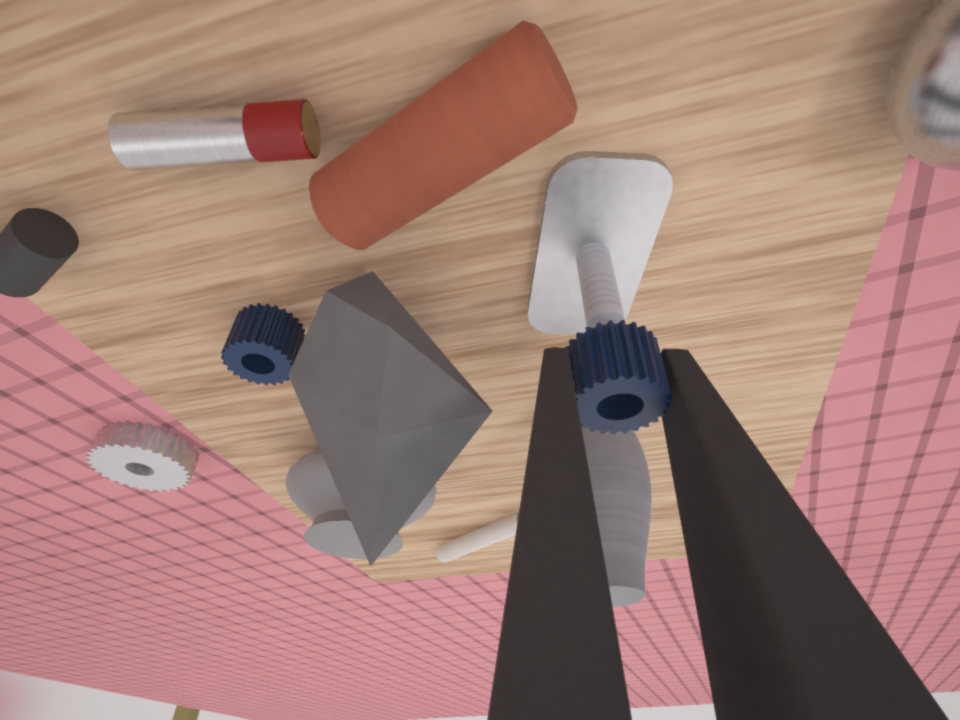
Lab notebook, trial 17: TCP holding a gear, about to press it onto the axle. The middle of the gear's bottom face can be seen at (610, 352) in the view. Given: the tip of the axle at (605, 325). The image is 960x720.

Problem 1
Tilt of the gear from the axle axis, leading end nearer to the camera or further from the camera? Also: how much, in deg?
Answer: 0°
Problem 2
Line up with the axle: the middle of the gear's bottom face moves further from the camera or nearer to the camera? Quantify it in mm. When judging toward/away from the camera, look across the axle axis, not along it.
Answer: further, 0.2 mm
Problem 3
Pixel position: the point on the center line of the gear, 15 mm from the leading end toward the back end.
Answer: (618, 396)
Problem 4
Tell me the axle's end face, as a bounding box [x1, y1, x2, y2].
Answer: [586, 311, 625, 338]
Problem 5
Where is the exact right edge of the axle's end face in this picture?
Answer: (625, 321)
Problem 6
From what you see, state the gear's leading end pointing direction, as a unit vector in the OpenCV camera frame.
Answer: [0.01, -0.77, 0.64]
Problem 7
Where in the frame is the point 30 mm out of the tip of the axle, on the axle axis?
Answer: (622, 411)
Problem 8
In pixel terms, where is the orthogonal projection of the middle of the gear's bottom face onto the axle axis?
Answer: (611, 352)
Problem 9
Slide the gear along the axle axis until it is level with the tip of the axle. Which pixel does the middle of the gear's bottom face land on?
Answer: (605, 324)
